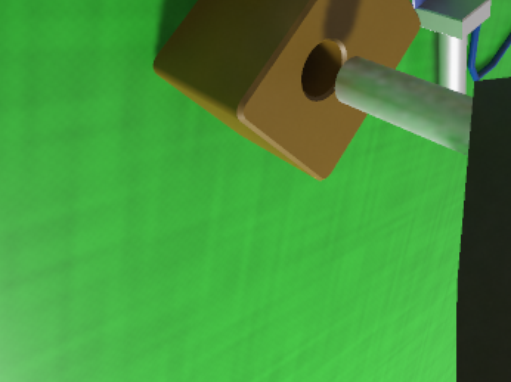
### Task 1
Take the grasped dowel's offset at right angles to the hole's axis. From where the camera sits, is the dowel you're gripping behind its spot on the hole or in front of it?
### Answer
Behind
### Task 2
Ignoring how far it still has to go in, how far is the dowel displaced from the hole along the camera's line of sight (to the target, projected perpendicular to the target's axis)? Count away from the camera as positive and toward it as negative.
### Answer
+1.0 mm
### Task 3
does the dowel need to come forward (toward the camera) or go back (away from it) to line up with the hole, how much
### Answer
forward, 1.0 mm
